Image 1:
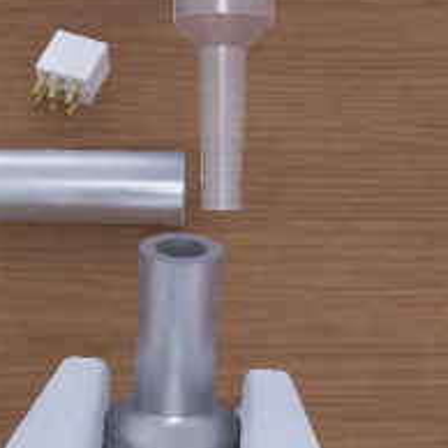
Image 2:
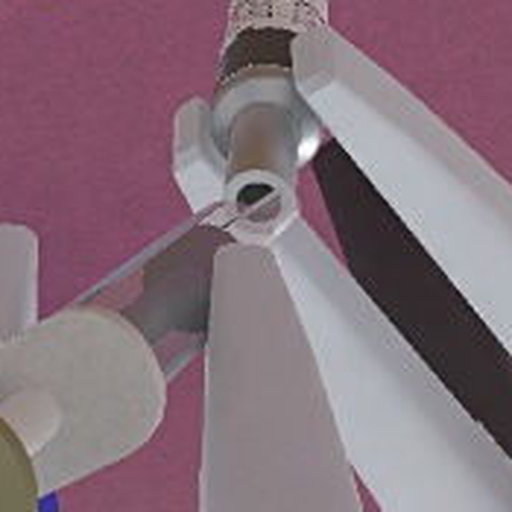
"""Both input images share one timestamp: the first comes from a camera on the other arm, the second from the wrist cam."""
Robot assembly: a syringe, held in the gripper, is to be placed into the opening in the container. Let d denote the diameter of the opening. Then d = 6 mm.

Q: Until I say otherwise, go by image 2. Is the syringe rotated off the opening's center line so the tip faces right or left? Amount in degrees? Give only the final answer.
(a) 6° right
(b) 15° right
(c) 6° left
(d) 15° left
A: b
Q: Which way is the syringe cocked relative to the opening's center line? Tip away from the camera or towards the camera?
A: away
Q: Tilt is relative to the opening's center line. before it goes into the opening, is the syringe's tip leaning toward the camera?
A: no
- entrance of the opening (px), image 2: (258, 202)
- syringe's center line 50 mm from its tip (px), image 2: (135, 329)
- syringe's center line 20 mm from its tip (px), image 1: (222, 30)
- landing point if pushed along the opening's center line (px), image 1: (218, 250)
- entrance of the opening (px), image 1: (181, 247)
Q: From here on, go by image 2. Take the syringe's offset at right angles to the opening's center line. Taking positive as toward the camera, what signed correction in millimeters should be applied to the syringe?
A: -3 mm
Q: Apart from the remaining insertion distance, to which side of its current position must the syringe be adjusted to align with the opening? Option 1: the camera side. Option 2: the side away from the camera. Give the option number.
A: 2
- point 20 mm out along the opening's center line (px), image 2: (249, 287)
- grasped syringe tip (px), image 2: (283, 205)
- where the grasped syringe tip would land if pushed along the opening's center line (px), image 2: (284, 186)
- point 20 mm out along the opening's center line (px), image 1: (190, 72)
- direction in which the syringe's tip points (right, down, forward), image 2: [0.38, -0.13, 0.91]
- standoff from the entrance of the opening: 5 mm
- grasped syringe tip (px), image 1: (221, 210)
